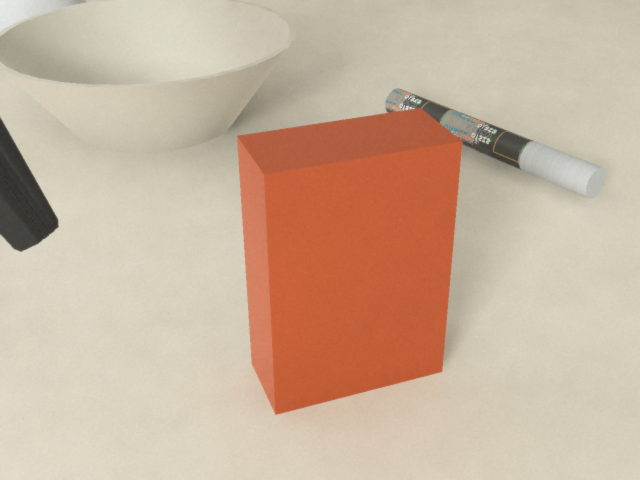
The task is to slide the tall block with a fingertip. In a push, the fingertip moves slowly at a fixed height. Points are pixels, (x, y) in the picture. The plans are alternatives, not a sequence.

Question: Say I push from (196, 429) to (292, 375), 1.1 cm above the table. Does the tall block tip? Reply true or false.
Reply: false

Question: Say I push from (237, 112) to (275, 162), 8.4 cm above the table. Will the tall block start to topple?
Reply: Yes.

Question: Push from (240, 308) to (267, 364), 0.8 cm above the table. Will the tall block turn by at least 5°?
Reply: Yes

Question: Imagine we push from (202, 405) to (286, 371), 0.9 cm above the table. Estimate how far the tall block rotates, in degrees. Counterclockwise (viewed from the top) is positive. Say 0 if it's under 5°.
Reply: 0

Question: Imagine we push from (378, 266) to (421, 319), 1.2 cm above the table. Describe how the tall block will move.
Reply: It slides, and turns clockwise by about 20° (seen from above).

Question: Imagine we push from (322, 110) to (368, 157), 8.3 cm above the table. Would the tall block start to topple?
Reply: Yes

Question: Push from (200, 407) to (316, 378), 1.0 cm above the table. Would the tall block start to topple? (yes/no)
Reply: no
